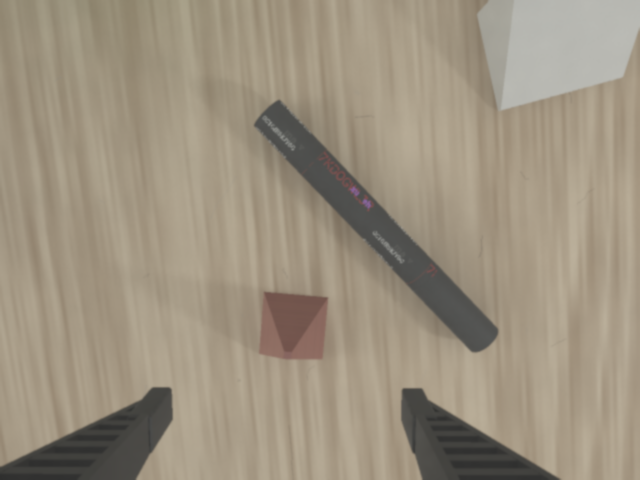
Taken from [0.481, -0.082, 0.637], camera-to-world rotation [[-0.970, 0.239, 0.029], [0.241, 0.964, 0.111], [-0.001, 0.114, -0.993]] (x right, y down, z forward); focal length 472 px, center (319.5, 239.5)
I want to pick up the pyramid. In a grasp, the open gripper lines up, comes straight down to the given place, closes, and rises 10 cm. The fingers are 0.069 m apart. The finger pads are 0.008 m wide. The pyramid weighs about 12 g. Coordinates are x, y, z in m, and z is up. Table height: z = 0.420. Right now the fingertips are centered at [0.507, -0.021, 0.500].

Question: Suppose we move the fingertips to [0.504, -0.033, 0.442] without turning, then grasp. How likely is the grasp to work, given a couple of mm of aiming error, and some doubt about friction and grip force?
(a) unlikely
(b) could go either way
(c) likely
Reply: b

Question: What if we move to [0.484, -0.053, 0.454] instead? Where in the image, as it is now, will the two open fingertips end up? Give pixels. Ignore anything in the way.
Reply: [244, 261] and [421, 261]

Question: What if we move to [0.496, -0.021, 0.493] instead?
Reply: [212, 385] and [430, 386]

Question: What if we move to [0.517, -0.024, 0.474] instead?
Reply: [166, 369] and [358, 370]
